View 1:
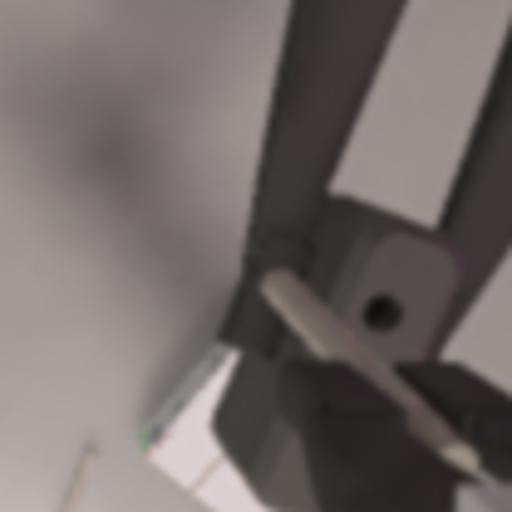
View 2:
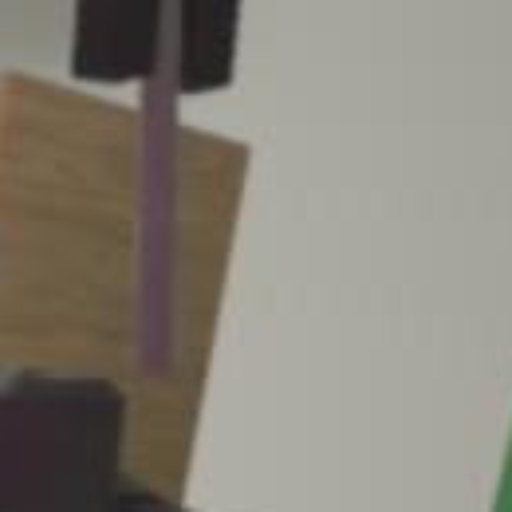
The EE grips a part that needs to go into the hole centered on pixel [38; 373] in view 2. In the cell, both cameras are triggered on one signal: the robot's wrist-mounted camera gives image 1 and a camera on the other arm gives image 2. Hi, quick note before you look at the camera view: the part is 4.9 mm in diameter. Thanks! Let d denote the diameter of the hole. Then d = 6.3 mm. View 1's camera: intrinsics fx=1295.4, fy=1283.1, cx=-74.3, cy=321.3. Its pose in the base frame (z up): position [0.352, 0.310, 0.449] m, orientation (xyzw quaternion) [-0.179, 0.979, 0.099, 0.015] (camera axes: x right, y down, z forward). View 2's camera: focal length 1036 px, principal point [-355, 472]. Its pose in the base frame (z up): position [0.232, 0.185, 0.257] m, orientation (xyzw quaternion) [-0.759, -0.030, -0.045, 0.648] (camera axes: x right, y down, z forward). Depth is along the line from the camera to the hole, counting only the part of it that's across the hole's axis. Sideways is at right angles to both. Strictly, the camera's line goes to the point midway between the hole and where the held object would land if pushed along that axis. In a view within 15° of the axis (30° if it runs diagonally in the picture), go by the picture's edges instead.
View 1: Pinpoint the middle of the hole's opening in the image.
[382, 313]
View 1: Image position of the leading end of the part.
[280, 285]
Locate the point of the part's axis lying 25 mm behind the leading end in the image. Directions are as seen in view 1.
[332, 340]
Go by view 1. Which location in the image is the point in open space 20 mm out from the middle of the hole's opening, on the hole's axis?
[433, 346]
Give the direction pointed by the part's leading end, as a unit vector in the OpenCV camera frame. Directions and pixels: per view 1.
[-0.01, -0.32, 0.95]
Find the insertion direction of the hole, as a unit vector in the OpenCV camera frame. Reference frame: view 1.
[0.00, -0.23, 0.97]
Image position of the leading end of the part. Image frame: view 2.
[154, 373]
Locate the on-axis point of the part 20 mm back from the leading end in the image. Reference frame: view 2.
[156, 225]
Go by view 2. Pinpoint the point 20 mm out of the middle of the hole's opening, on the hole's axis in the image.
[51, 221]
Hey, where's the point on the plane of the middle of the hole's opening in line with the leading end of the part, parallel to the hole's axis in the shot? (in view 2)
[154, 376]
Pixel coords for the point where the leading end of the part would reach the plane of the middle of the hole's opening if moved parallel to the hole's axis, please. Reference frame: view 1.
[279, 284]
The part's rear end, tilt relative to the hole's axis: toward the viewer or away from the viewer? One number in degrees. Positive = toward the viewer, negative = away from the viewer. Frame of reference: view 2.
-3.3
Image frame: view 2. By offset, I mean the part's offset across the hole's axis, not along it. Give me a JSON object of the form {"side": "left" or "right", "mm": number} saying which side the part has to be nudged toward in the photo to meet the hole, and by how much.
{"side": "left", "mm": 14}
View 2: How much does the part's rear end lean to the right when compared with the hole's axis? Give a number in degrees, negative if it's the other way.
-4.2
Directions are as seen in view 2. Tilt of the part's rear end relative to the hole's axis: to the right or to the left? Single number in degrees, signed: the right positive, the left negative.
-4.2
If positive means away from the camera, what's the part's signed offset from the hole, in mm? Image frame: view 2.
+8 mm
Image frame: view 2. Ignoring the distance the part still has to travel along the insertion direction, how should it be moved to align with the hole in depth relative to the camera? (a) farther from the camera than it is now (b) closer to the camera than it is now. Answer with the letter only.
b
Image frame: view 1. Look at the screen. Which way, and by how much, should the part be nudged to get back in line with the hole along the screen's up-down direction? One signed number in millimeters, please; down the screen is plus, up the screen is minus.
+5 mm
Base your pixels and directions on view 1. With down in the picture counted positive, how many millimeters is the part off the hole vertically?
-5 mm
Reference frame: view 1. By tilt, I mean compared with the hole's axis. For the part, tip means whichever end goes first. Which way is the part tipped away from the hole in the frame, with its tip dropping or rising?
rising
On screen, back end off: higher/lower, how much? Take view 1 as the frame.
Lower, 5.3°
